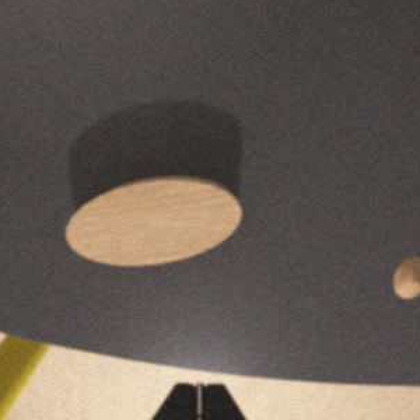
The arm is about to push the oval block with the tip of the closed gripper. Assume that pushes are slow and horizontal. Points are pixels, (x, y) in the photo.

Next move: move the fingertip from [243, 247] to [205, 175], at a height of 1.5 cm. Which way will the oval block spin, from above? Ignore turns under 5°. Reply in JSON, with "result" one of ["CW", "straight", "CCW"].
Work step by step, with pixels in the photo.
In the photo, it goes mostly up.
The center of mass is at [152, 220].
The push's line passes right of the center of mass.
Pushing up, right of the center of mass, turns it counterclockwise.
Answer: {"result": "CCW"}
